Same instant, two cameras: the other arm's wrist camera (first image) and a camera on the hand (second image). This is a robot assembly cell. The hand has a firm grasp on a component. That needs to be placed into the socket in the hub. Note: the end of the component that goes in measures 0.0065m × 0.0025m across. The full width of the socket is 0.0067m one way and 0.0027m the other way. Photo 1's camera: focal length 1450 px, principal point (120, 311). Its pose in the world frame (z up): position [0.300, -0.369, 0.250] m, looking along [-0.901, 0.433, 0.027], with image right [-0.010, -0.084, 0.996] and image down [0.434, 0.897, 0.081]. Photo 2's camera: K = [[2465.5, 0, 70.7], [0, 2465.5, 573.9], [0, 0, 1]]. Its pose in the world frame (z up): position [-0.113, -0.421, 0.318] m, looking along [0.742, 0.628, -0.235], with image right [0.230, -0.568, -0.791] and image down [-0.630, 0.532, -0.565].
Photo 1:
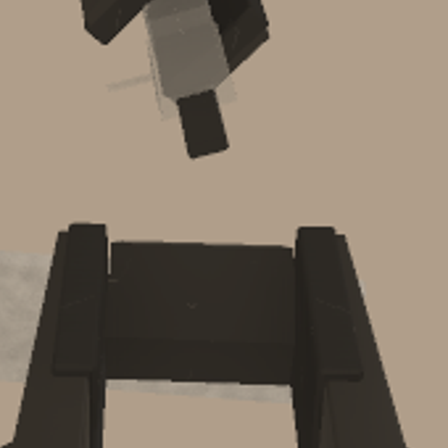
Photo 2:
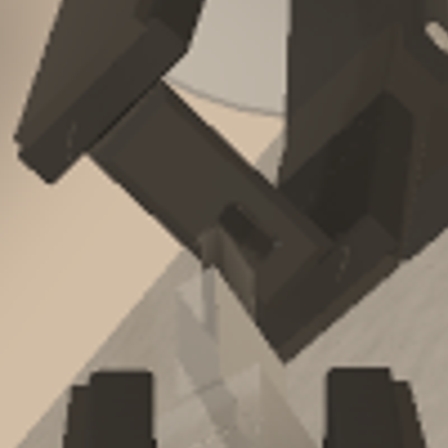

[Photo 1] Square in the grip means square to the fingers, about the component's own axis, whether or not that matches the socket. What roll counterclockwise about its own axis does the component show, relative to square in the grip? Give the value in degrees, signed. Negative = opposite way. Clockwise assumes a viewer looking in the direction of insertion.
+32
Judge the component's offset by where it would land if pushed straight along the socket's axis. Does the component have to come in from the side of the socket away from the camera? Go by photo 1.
Yes
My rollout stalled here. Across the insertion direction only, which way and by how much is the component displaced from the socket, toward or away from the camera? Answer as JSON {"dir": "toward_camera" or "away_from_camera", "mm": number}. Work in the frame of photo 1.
{"dir": "away_from_camera", "mm": 3.5}
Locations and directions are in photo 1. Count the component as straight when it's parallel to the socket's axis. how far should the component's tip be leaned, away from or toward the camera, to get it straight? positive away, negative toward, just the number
+19°
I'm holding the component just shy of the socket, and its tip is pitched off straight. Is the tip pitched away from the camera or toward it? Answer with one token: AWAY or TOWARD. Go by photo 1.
TOWARD
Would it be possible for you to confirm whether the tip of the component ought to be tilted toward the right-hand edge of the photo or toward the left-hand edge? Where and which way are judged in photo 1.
It ought to be tilted toward the left-hand edge.
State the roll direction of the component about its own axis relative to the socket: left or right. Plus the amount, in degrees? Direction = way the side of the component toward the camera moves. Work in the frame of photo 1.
Left, 13 deg
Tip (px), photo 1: (208, 148)
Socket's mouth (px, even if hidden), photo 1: (170, 257)
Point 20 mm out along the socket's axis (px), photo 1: (175, 149)
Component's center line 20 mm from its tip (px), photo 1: (193, 84)
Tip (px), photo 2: (226, 254)
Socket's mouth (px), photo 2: (248, 231)
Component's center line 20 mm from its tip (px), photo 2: (232, 355)
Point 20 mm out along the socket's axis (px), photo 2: (281, 256)
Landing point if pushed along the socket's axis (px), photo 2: (192, 225)
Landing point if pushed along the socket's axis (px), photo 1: (203, 273)
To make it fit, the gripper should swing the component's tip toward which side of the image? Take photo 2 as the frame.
Left
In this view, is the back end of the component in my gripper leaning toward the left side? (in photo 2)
Yes
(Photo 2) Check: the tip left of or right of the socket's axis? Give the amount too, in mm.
Left, 6.0 mm
